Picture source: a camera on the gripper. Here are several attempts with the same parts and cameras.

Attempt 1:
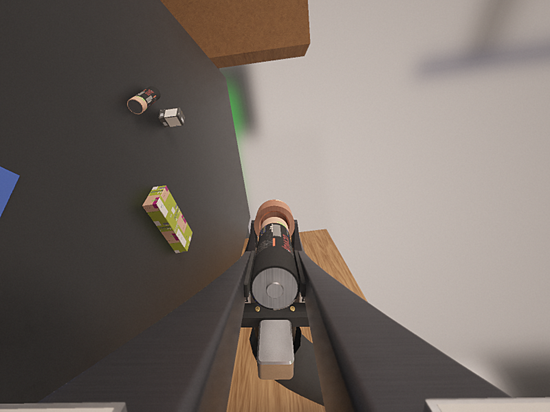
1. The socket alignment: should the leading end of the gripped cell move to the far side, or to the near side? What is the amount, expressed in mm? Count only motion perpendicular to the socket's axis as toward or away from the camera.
0.4 mm to the far side
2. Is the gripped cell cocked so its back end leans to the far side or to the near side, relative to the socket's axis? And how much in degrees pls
0°
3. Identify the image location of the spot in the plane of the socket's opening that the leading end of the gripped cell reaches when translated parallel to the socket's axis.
(274, 225)

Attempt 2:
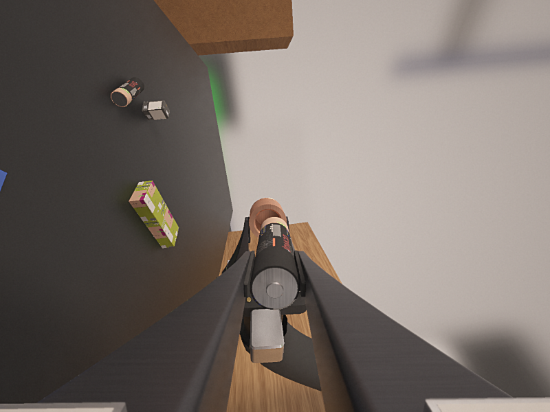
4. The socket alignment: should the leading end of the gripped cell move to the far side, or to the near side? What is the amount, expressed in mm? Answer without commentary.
2.1 mm to the far side
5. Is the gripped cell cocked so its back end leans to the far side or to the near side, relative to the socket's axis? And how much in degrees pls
3° to the near side
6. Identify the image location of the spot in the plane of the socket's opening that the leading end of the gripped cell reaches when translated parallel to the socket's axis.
(271, 219)

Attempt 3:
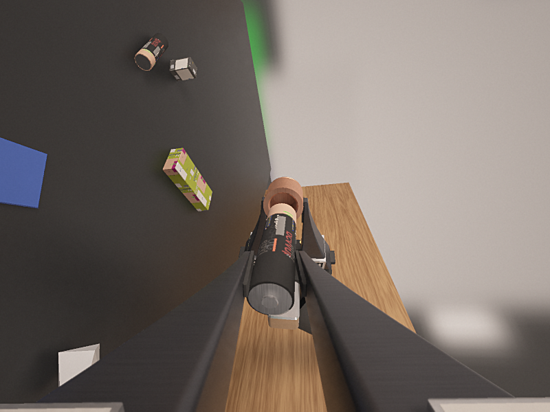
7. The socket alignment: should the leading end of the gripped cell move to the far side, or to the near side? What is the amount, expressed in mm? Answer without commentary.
1.7 mm to the far side
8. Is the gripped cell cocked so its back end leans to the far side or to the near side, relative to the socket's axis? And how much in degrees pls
0°
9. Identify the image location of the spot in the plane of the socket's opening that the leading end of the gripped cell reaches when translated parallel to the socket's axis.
(283, 204)

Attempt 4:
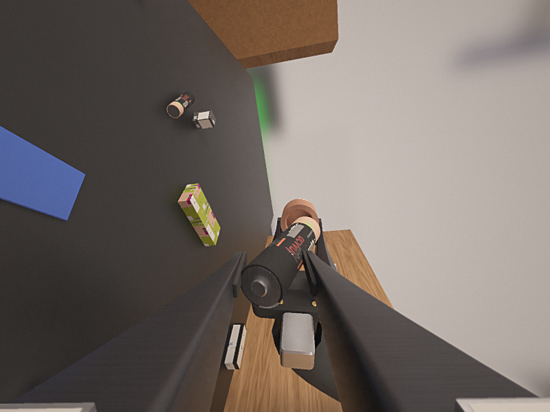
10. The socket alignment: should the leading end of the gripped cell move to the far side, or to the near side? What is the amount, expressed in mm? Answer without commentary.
2.6 mm to the far side
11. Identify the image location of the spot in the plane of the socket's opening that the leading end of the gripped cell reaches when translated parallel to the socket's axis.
(304, 219)

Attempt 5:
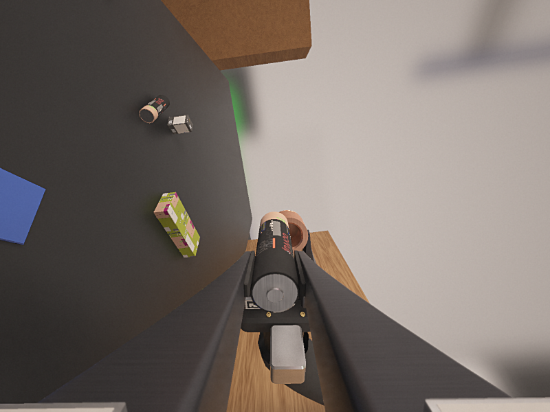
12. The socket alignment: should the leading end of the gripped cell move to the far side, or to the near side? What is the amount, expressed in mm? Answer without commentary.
15.2 mm to the far side
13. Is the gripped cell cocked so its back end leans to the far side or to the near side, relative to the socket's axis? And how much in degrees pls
5° to the far side
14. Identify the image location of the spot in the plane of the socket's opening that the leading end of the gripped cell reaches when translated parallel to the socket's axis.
(274, 218)

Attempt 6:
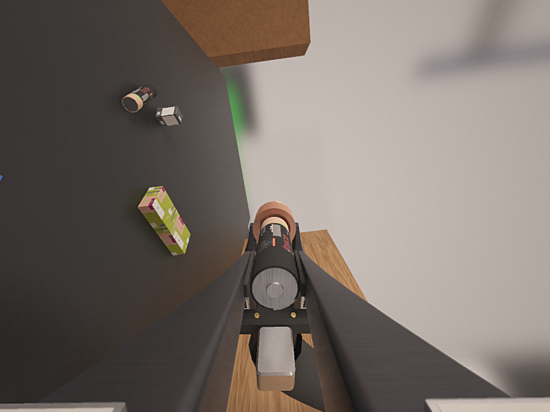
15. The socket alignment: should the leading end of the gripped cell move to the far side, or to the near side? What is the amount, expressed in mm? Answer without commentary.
0.0 mm
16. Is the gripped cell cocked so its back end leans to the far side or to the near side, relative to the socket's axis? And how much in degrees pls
0°
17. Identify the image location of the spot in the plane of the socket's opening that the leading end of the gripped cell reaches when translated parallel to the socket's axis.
(274, 229)

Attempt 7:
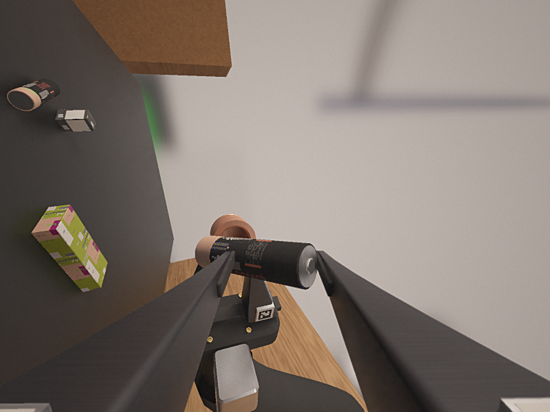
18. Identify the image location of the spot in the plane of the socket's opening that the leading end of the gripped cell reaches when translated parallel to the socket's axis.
(207, 244)

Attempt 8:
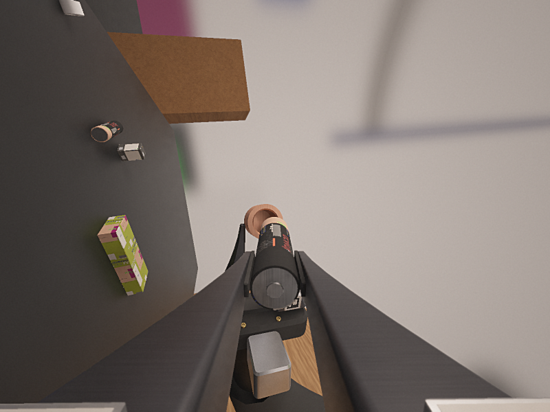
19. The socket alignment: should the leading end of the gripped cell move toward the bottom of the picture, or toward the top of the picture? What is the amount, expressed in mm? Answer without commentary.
4.0 mm up
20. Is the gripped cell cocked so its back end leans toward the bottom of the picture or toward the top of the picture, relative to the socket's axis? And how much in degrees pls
14° down
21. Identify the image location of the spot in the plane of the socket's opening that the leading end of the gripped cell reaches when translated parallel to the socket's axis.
(264, 227)
